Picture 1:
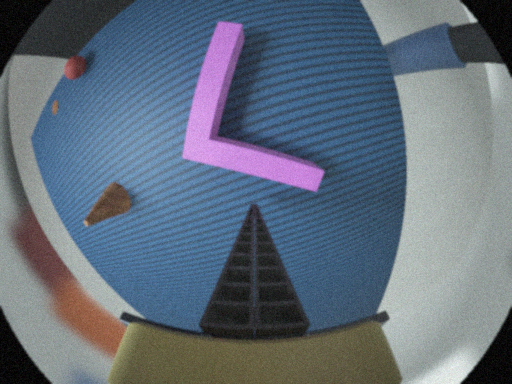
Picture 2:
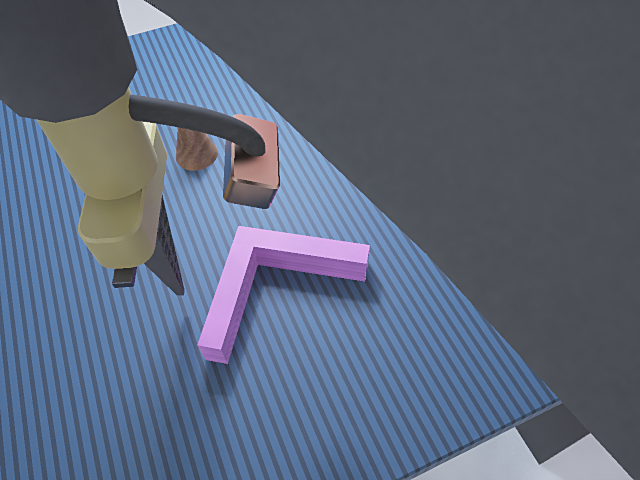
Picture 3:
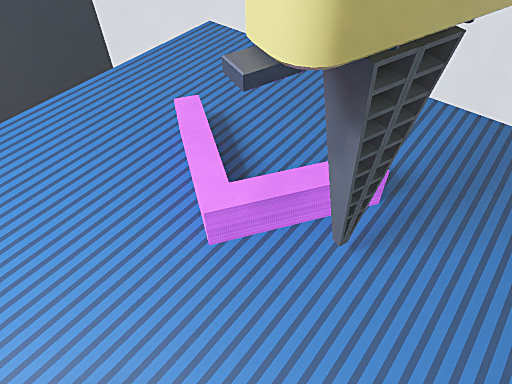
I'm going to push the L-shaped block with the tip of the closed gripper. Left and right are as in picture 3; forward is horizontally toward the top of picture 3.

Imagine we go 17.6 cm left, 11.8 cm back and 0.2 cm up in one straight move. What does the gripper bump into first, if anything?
The cone
